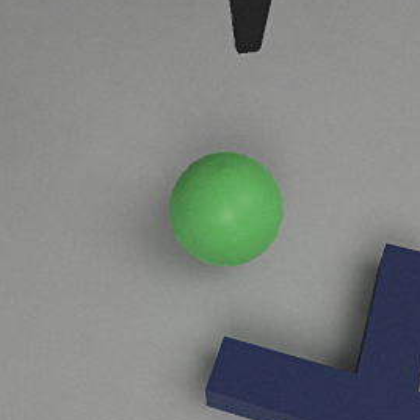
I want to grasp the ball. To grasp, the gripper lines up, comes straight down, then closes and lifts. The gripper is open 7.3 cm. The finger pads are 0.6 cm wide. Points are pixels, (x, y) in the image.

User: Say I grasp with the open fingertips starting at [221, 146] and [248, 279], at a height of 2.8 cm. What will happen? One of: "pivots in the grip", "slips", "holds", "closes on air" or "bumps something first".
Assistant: holds
